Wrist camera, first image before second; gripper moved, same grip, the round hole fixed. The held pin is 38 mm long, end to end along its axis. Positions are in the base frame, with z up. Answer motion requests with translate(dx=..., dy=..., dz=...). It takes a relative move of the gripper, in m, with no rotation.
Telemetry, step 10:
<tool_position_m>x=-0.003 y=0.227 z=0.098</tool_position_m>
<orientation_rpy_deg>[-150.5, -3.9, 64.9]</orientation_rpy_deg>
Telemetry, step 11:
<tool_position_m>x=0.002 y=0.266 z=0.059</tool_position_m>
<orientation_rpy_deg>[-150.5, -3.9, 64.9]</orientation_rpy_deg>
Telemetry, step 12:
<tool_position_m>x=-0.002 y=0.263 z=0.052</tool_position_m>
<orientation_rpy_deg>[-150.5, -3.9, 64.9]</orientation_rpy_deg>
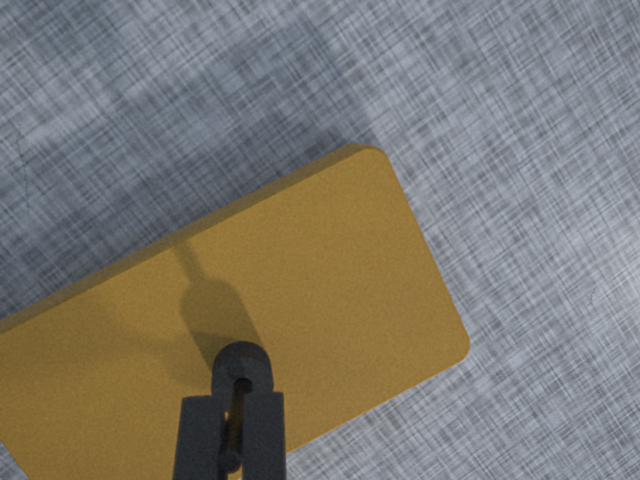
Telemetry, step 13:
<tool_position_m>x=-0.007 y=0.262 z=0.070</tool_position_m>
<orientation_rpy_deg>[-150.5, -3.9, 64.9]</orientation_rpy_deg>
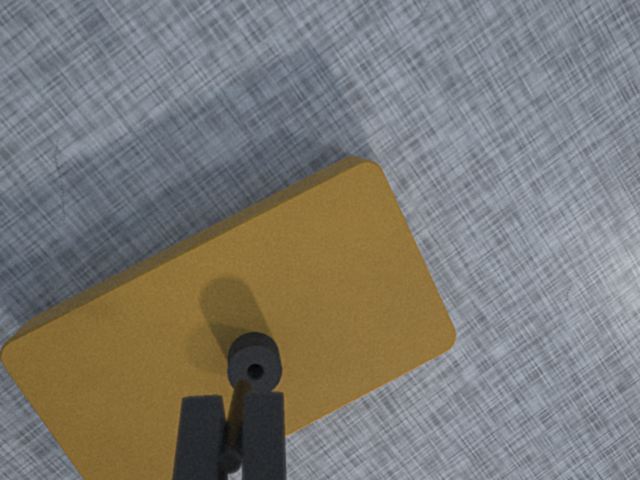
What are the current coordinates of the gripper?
x=-0.007 y=0.262 z=0.070
